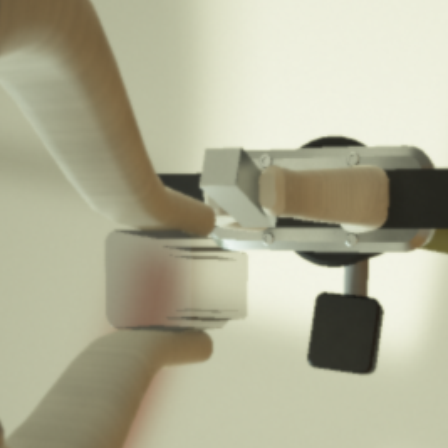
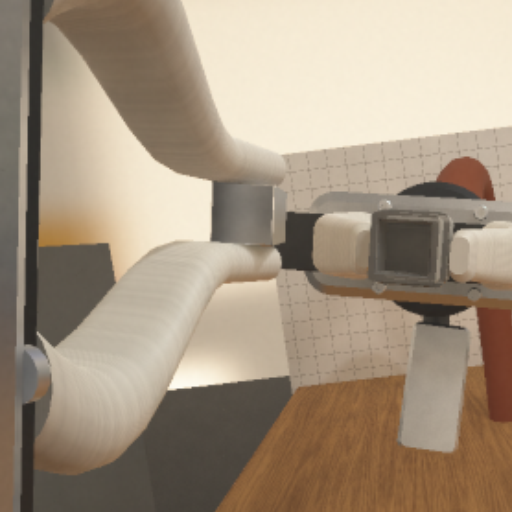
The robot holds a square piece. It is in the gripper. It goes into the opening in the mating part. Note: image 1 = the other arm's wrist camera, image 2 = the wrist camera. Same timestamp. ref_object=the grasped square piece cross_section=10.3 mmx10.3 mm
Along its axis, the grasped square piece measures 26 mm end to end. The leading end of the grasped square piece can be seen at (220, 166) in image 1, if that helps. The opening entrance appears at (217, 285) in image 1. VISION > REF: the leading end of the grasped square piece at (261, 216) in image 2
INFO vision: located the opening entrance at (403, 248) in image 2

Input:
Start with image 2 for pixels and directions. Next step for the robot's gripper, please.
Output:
Swing the square piece's back end 15.3° to the left and 2.2° toward the top of the picture, pivoting on its tip. Move the square piece 29 mm to the right and 7 mm toward the bottom of the picture. Then push it straight in.
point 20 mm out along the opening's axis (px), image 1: (252, 287)
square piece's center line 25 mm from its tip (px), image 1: (260, 210)
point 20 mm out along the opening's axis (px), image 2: (387, 248)
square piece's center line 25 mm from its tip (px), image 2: (243, 213)
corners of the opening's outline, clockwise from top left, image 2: (379, 220), (431, 223), (427, 276), (375, 272)
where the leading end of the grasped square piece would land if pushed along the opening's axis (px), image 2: (278, 218)
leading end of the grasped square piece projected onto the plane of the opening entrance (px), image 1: (199, 155)

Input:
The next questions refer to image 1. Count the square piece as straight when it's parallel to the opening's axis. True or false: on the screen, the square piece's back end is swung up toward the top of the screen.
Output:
False

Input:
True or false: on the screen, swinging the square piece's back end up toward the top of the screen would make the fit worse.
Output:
False
